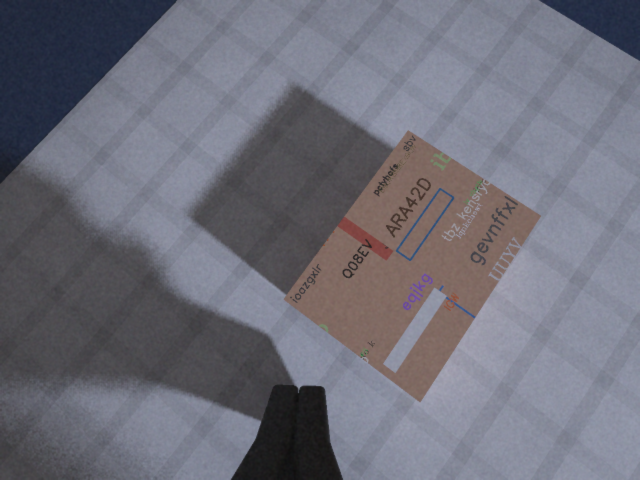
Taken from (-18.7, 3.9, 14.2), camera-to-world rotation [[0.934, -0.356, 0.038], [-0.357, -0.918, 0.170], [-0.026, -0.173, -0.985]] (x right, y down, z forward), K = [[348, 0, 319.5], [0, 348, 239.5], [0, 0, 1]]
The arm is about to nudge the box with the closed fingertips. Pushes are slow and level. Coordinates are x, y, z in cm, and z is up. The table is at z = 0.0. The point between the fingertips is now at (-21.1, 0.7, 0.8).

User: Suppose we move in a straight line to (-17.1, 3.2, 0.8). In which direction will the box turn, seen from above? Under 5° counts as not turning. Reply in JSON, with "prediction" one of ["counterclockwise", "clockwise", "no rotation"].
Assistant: {"prediction": "no rotation"}
